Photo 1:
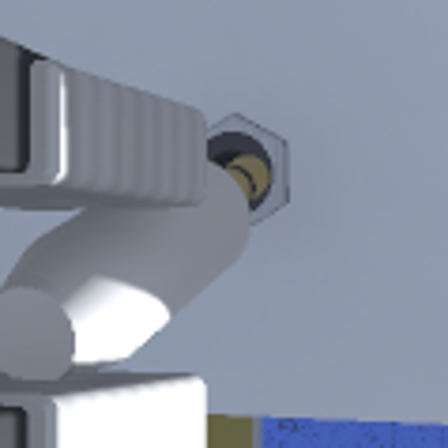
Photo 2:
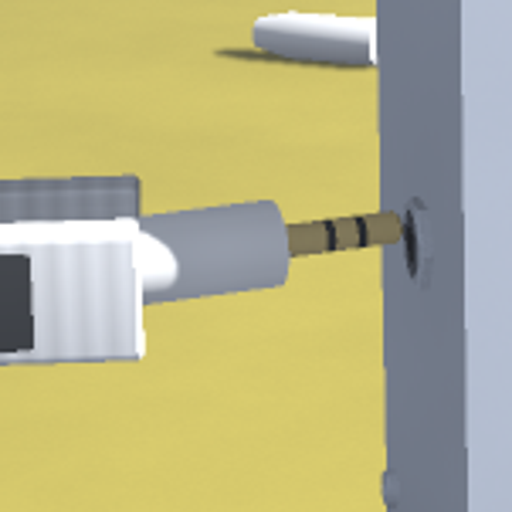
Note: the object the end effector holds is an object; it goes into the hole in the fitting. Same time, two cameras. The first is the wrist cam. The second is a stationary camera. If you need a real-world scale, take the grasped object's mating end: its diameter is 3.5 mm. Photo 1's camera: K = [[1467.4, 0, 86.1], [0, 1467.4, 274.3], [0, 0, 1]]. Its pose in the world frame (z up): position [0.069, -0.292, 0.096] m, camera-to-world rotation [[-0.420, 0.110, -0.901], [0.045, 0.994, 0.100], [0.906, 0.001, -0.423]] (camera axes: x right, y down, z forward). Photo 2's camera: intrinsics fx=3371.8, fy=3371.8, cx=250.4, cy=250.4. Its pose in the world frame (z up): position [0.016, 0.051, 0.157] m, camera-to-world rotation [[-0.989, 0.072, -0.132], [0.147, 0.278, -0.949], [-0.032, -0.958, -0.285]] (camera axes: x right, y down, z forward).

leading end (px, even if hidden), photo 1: (250, 174)
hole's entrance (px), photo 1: (232, 174)
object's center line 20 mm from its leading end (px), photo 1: (162, 239)
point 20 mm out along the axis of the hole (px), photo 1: (139, 187)
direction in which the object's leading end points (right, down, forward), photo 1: [0.41, -0.29, 0.87]
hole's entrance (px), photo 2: (410, 244)
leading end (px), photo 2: (398, 226)
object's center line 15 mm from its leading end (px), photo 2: (265, 244)
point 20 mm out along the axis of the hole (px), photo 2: (225, 257)
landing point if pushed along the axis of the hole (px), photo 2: (410, 225)
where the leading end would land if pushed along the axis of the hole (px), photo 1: (255, 174)
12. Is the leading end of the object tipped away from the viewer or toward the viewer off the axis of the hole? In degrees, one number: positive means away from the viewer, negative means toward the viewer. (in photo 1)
-1
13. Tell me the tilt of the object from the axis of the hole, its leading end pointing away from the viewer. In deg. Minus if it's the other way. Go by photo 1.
-1
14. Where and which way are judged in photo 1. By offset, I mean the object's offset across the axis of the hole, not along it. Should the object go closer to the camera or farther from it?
Farther
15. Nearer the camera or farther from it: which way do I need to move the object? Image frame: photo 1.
Farther from it.
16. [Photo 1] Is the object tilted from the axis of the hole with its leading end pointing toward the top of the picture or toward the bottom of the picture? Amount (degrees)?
10° up
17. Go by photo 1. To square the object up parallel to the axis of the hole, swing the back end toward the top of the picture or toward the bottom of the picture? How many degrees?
10° up
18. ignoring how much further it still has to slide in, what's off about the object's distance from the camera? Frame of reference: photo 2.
it's too close
